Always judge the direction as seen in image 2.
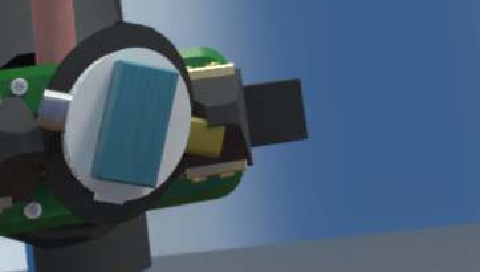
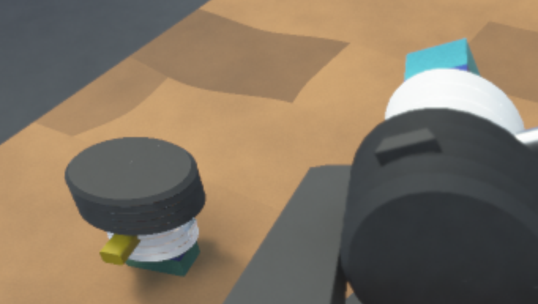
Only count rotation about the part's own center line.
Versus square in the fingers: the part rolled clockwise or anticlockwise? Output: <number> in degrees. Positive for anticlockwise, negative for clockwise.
18

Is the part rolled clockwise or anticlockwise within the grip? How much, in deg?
Anticlockwise, 18°
